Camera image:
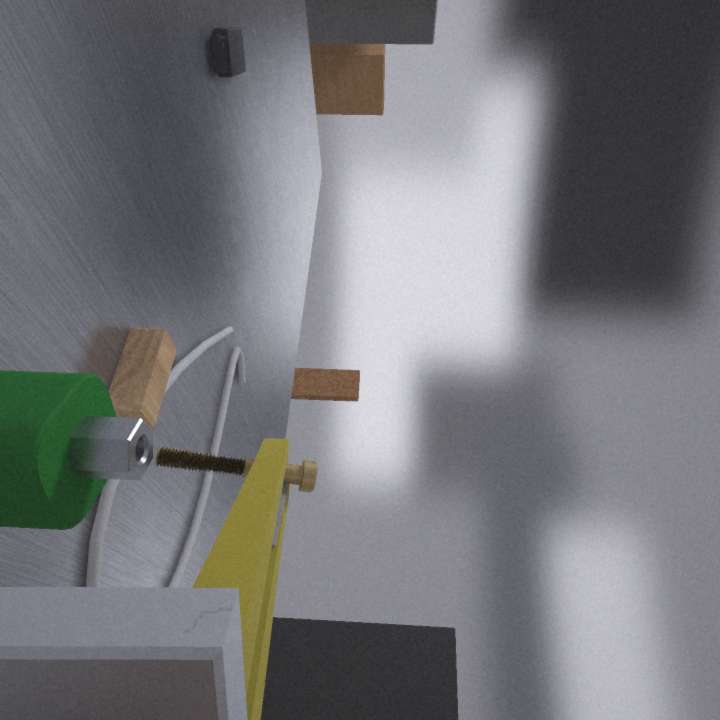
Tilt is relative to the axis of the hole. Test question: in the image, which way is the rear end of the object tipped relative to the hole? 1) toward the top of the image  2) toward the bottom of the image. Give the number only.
2
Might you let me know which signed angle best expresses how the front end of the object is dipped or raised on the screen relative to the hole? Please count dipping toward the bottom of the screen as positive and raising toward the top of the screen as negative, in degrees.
-5°
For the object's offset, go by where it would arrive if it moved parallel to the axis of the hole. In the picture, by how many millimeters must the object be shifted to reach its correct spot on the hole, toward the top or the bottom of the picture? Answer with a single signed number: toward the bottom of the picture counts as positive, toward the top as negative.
-1 mm
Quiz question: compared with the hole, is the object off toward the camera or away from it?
Away from it
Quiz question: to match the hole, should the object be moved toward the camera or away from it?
Toward it
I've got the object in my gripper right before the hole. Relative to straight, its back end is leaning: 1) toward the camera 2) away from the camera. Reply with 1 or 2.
2
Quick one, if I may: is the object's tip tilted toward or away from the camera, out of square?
Toward
